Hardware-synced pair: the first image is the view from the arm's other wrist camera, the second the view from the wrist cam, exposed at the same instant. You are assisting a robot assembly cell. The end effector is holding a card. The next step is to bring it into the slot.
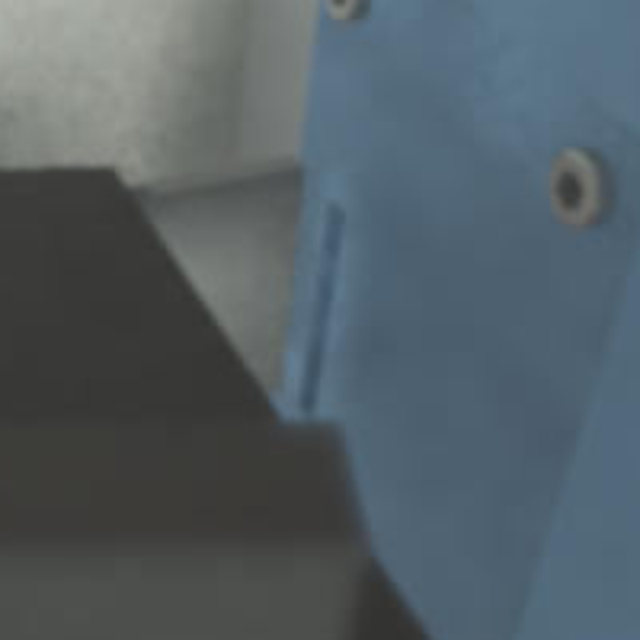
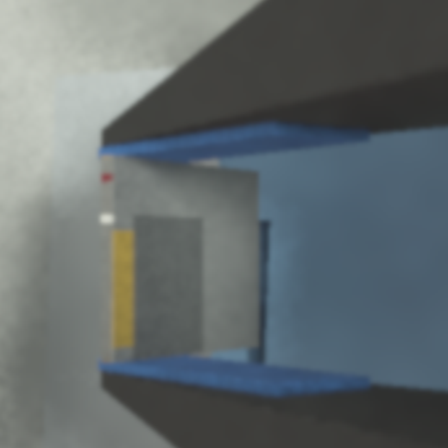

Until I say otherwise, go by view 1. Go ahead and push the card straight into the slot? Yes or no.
No. Roll the card 3° clockwise, as seen from its rear end. Move the card 4.0 mm toward the bottom of the picture and 6.1 mm to the far side. Then push it straight in.

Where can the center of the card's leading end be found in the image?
(289, 279)

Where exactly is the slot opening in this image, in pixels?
(320, 316)

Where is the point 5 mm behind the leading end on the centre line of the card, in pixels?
(238, 290)

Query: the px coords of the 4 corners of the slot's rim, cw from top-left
(329, 196), (345, 214), (312, 425), (299, 406)

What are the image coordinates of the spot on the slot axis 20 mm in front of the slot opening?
(122, 361)

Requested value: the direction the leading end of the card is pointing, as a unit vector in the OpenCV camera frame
[0.95, -0.21, 0.25]

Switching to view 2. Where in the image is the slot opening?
(257, 307)

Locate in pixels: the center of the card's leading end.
(252, 258)

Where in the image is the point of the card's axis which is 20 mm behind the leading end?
(167, 258)

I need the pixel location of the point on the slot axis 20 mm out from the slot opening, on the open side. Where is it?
(175, 312)

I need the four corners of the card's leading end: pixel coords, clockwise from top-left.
(246, 171), (259, 171), (259, 346), (246, 345)

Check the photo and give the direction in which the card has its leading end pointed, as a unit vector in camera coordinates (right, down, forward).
[0.61, 0.00, 0.79]

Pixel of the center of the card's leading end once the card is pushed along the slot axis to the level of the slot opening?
(272, 258)

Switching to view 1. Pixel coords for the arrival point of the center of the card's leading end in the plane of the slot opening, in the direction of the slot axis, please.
(340, 268)
